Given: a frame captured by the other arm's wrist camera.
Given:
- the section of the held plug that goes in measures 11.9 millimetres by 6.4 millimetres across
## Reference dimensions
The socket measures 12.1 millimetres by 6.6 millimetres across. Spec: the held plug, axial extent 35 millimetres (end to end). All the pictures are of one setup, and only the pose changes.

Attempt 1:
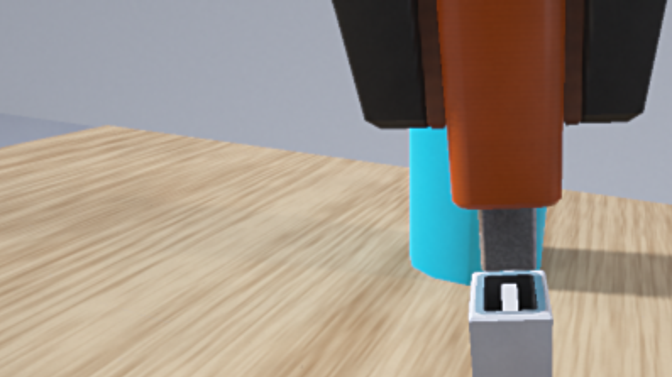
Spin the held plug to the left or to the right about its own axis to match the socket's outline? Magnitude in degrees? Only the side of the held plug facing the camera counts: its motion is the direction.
0°
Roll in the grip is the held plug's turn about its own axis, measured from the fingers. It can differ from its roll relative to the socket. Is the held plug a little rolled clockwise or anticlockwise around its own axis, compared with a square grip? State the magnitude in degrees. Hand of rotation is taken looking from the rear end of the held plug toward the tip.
0°
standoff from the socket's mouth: 5 mm

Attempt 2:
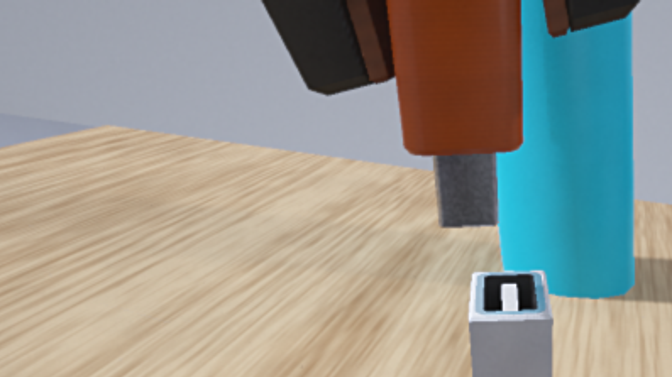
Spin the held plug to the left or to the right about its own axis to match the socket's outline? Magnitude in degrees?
3° left
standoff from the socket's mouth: 11 mm

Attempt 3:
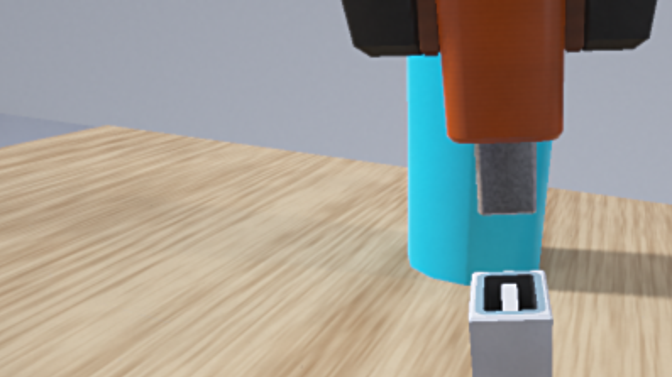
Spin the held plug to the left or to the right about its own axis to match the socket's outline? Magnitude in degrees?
0°
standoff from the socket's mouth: 11 mm

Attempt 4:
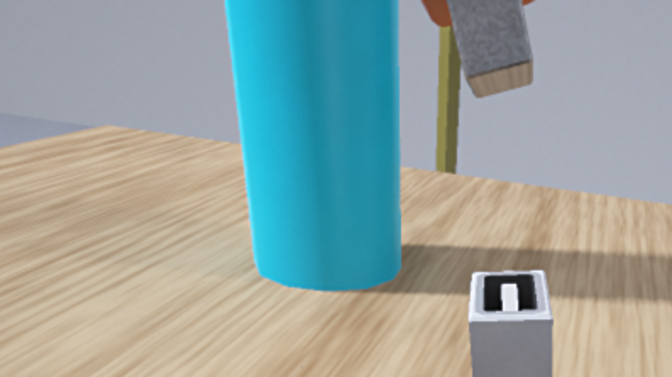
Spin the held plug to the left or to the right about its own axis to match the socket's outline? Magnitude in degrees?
1° right
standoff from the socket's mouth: 24 mm

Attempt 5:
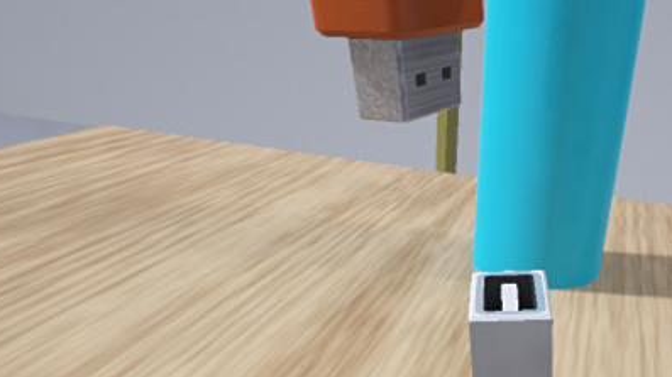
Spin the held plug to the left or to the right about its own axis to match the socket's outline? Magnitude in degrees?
28° right
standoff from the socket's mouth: 20 mm

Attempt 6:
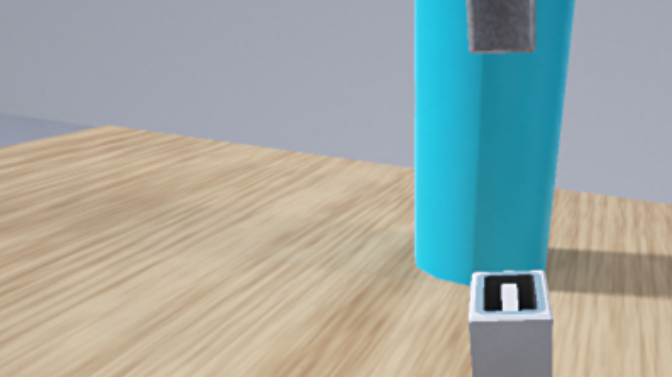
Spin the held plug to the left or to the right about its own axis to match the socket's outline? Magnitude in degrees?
0°
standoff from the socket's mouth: 26 mm

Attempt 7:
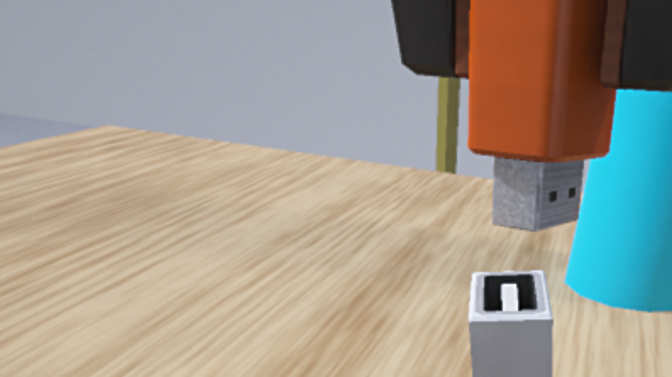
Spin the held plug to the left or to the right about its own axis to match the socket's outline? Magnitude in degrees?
31° right
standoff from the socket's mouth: 8 mm

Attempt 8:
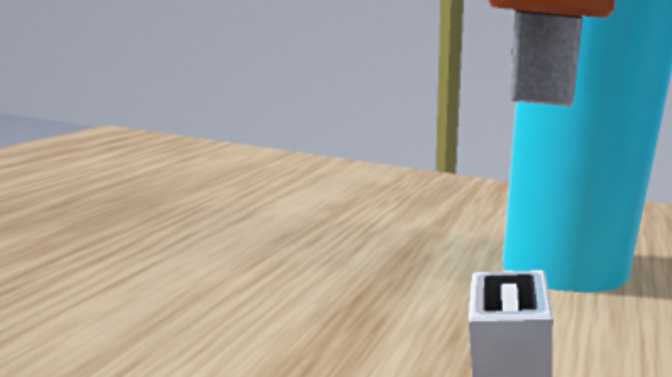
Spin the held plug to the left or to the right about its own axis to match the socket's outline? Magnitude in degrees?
1° right
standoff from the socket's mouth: 22 mm
